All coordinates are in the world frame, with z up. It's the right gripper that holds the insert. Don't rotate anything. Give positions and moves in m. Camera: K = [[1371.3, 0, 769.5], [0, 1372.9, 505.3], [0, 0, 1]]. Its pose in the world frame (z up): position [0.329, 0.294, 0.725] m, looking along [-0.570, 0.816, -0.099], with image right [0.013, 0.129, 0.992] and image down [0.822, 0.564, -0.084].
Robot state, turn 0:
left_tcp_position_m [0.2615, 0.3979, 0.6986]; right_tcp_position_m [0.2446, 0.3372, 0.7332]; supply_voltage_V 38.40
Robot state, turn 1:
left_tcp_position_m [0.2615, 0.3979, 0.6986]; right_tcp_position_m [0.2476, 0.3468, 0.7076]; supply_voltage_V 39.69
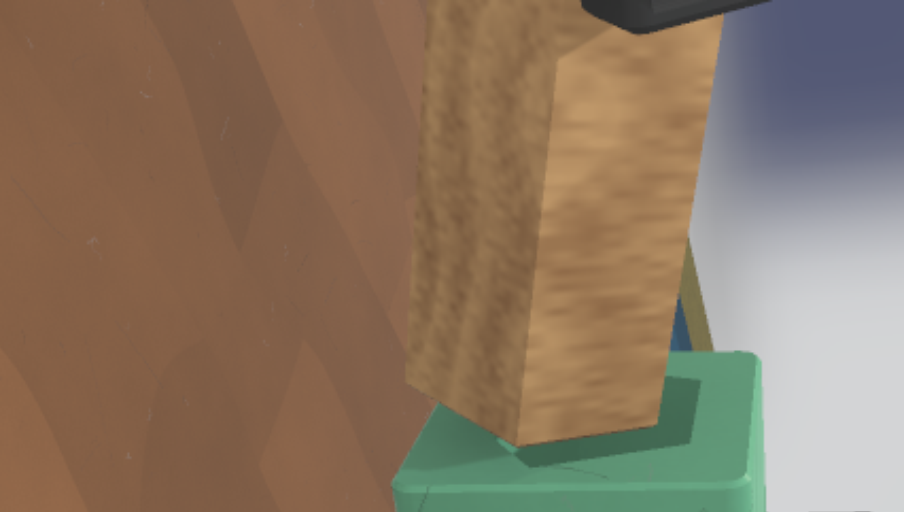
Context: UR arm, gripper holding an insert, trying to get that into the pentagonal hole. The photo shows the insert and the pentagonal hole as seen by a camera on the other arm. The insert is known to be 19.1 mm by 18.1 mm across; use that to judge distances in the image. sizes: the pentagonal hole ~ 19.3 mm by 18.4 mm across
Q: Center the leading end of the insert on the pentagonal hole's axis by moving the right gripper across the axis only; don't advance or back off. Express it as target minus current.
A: [-0.0005, 0.0007, 0.0039]
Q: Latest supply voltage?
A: 39.69 V
